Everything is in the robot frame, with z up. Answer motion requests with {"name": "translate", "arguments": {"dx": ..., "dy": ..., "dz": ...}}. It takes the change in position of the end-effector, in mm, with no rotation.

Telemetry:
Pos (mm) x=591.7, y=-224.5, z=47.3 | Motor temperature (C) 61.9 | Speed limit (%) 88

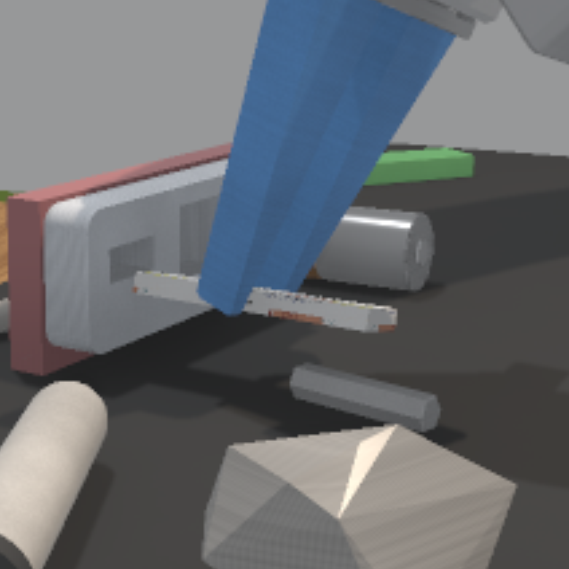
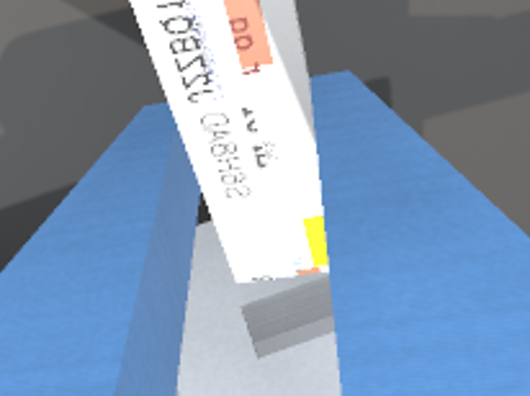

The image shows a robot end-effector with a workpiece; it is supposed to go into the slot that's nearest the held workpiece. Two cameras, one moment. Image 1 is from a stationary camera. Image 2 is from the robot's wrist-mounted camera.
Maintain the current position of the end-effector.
{"name": "translate", "arguments": {"dx": 0.0, "dy": 0.0, "dz": 0.0}}
